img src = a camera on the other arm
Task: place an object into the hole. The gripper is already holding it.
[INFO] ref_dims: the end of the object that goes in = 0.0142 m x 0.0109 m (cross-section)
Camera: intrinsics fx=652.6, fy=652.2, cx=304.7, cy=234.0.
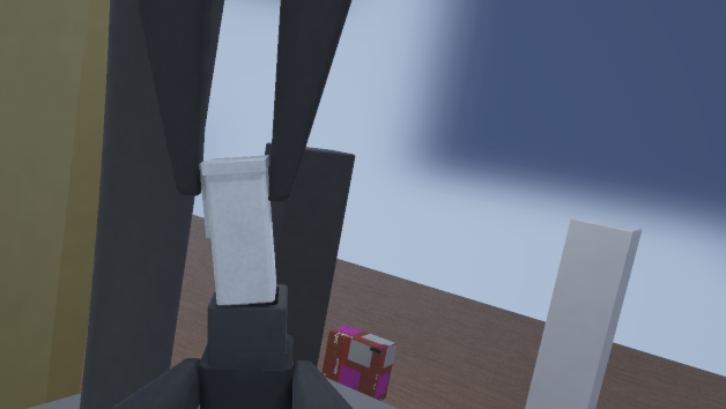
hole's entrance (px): [250, 294]
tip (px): [248, 294]
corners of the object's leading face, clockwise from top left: [224, 287], [276, 283], [274, 302], [216, 306]
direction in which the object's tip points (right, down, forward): [0.06, 0.98, 0.18]
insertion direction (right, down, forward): [-0.03, 0.98, 0.17]
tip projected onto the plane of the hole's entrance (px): [248, 297]
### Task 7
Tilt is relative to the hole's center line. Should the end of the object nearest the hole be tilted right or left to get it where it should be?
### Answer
left
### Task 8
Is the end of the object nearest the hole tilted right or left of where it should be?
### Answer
right
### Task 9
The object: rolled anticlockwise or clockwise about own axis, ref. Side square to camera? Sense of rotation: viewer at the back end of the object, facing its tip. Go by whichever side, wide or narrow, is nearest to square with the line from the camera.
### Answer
clockwise
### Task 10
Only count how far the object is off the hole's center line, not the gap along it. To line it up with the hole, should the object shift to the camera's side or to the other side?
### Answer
the other side
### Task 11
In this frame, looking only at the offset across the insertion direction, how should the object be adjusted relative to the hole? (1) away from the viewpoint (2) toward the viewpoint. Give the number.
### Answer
1
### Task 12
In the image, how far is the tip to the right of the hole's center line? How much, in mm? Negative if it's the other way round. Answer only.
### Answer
-0.4
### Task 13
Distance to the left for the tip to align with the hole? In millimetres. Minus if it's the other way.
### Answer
-0.4
